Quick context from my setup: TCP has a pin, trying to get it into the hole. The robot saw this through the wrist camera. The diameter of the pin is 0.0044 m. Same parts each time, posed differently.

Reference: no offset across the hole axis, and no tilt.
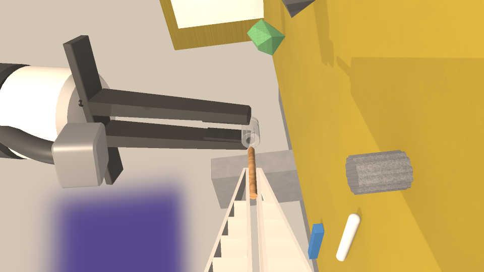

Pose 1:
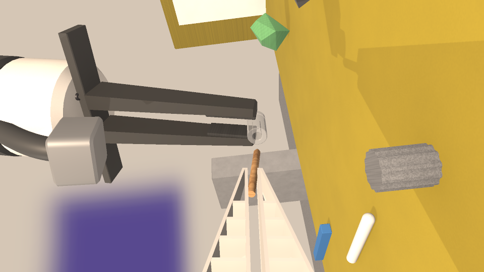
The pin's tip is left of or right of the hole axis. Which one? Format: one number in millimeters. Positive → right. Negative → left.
-0.7

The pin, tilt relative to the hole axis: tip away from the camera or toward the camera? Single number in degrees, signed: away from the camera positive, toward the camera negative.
4

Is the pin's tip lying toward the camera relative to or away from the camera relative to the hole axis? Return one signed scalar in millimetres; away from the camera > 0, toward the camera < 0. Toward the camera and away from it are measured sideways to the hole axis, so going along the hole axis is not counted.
10.4

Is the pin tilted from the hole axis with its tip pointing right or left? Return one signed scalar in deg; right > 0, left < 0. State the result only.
6

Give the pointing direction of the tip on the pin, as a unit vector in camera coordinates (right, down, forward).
[0.13, -0.49, 0.86]

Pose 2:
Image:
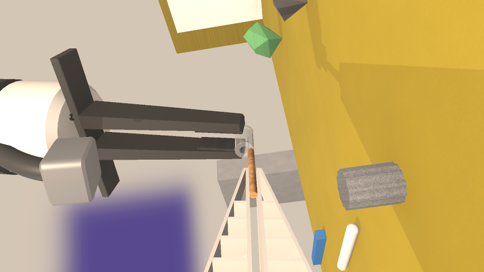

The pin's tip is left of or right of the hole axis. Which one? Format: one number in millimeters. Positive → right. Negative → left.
4.1

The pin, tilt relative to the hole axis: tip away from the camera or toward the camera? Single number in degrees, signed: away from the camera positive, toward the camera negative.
2

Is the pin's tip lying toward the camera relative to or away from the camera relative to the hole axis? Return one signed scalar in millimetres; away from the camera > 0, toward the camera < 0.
-1.1

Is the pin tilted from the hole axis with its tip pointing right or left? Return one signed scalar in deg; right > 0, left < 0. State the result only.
-1

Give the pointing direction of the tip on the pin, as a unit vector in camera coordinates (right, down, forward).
[0.00, -0.52, 0.86]

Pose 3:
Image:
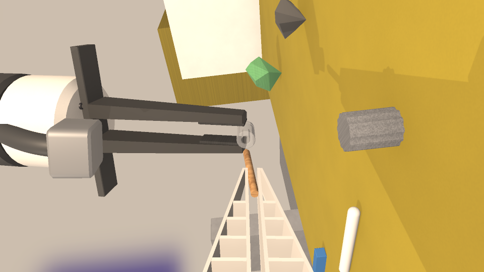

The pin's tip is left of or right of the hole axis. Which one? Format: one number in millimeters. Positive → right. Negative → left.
-0.1

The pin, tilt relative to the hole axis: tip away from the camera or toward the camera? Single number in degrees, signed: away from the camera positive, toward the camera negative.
-8

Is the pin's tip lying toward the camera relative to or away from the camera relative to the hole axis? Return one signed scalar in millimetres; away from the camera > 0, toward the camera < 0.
3.9

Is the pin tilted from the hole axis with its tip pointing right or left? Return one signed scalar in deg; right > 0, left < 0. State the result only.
-6

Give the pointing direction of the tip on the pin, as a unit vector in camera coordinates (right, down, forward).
[-0.08, -0.49, 0.87]

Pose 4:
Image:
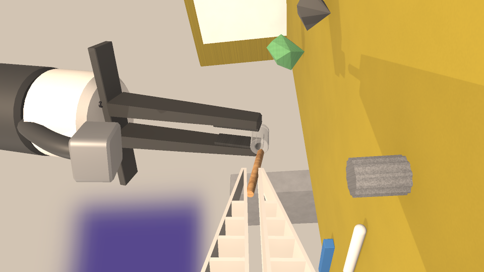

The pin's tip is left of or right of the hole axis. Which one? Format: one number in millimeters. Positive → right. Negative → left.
1.4

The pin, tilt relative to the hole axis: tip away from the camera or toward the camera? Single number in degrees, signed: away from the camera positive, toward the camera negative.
0

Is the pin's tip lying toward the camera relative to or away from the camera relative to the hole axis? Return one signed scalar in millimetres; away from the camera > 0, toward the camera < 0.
-2.9

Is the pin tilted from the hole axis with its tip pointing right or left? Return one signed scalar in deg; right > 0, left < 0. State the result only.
6

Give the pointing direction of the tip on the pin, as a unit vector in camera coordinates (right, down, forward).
[0.20, -0.49, 0.85]

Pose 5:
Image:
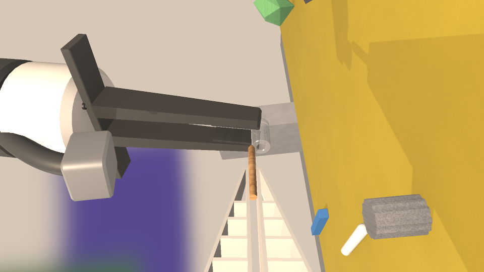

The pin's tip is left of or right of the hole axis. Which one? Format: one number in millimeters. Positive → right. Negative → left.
-6.3

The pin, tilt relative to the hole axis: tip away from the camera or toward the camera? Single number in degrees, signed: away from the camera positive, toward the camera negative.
7

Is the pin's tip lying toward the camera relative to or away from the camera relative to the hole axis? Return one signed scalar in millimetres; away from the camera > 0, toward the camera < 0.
-3.3

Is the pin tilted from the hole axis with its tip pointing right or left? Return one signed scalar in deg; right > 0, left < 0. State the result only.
0

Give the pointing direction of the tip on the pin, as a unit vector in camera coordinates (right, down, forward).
[0.02, -0.59, 0.81]

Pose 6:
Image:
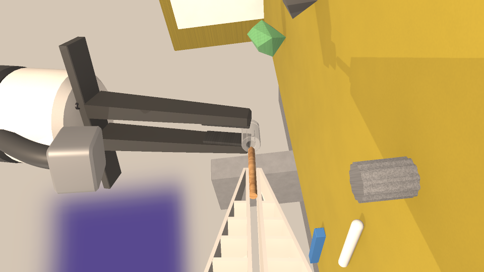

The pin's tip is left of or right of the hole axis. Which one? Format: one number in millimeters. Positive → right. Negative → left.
0.0

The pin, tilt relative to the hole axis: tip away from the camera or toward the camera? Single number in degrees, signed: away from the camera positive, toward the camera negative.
0

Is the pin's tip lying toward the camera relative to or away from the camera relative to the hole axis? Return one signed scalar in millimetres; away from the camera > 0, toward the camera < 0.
0.5

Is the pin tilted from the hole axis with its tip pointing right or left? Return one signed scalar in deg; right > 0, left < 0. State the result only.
0

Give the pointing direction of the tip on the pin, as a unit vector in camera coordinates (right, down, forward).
[0.01, -0.55, 0.84]
